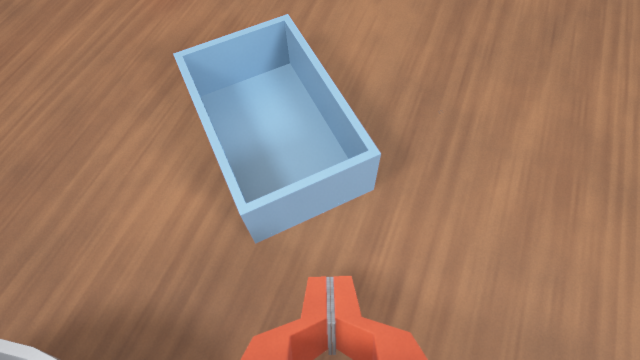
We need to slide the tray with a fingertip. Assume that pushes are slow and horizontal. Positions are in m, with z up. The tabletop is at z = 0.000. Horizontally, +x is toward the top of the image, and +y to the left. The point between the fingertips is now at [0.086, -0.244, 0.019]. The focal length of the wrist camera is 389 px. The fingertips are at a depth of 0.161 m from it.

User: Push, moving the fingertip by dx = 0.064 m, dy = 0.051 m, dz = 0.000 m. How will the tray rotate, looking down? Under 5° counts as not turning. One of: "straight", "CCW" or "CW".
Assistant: CW

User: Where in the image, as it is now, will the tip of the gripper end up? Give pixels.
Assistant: [226, 161]

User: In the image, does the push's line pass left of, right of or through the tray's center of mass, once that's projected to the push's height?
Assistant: Left of it
